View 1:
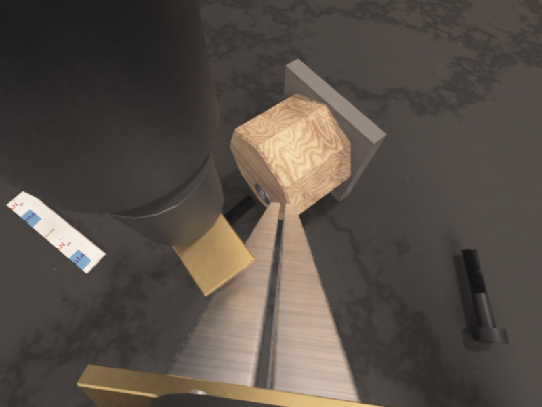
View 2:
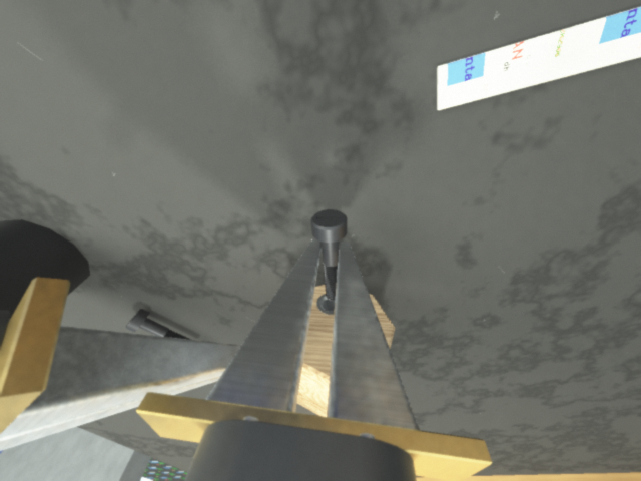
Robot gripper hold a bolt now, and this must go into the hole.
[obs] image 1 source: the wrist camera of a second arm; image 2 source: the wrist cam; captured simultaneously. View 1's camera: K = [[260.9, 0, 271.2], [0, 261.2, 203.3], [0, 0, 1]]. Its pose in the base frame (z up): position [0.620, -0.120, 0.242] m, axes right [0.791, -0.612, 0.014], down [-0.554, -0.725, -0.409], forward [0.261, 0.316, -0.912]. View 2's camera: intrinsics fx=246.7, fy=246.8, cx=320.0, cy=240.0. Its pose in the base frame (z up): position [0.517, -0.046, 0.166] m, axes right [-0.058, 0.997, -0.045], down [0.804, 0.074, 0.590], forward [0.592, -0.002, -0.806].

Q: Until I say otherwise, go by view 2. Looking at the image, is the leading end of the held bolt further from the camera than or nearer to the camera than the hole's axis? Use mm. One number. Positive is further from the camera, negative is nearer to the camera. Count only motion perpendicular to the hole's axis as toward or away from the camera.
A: 0.5

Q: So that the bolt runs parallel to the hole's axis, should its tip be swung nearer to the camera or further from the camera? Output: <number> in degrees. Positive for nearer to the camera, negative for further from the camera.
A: 3

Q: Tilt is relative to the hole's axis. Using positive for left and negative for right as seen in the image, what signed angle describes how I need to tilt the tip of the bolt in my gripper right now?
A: 7°

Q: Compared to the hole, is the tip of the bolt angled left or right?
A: Right.
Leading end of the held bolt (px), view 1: (252, 199)
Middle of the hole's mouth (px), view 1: (262, 194)
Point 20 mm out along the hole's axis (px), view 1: (244, 207)
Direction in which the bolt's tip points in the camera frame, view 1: [0.71, -0.62, 0.33]
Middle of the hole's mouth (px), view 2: (329, 303)
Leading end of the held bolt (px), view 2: (332, 295)
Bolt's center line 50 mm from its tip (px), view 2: (330, 247)
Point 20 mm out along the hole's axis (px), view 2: (332, 286)
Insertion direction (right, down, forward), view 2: [-0.06, 0.80, 0.59]
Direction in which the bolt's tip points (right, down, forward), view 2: [0.06, 0.78, 0.62]
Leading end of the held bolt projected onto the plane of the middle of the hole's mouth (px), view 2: (331, 303)
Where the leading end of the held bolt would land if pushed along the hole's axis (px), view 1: (261, 193)

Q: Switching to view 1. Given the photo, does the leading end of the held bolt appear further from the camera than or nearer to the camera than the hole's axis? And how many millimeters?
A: Further, 0.9 mm

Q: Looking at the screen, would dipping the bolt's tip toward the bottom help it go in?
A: Yes

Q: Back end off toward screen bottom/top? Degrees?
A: Toward screen bottom, 6°
